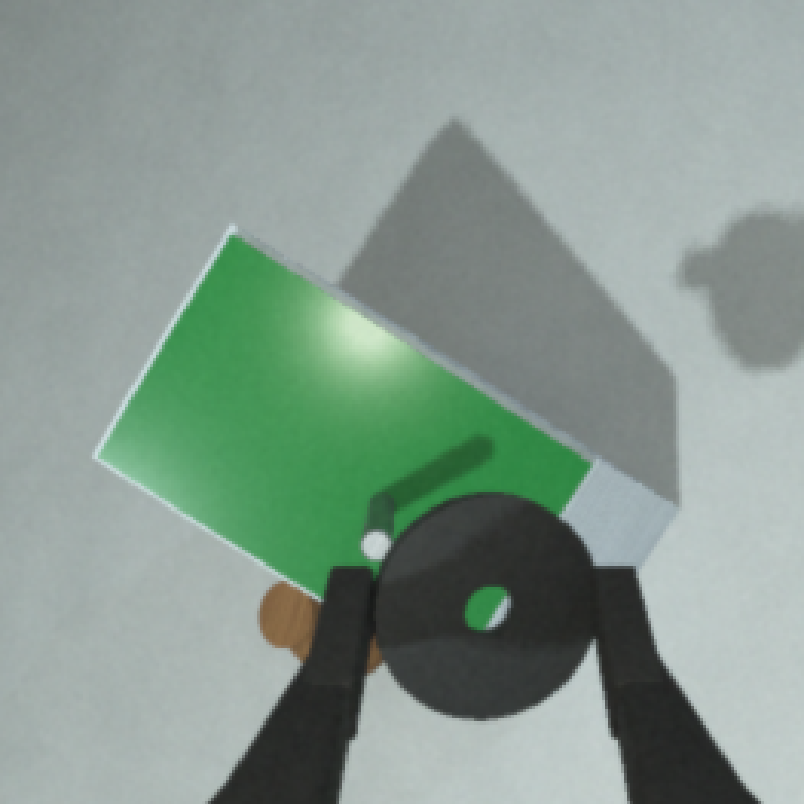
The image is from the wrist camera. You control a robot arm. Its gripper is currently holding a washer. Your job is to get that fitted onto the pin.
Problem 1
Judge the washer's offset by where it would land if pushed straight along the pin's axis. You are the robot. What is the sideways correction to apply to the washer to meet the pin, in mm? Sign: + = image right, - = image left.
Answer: -20.7 mm
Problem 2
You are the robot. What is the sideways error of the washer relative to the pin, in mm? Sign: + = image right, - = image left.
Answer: +20.7 mm
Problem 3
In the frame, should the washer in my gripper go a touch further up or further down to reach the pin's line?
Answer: down
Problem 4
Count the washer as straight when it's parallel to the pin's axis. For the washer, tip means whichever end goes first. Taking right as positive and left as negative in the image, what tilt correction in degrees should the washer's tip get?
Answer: 12°
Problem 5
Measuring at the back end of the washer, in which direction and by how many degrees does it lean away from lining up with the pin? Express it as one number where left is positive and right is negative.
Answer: -12°
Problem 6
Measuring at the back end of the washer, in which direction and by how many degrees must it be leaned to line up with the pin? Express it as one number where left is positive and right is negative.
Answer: +12°
